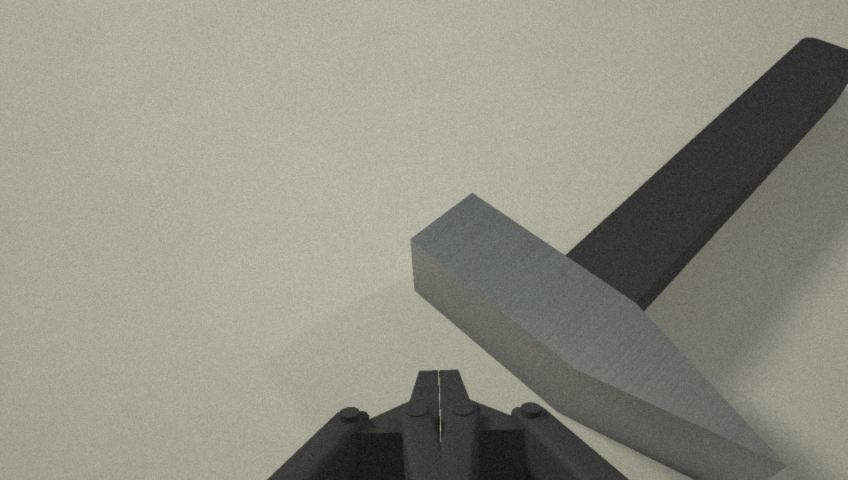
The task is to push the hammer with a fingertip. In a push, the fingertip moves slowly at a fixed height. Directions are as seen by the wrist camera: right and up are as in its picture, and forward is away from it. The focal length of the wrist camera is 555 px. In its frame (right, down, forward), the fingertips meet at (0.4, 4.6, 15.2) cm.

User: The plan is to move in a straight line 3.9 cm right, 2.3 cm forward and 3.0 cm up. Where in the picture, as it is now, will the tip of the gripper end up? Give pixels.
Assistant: (561, 293)

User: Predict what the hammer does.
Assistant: It slides along with almost no turn.
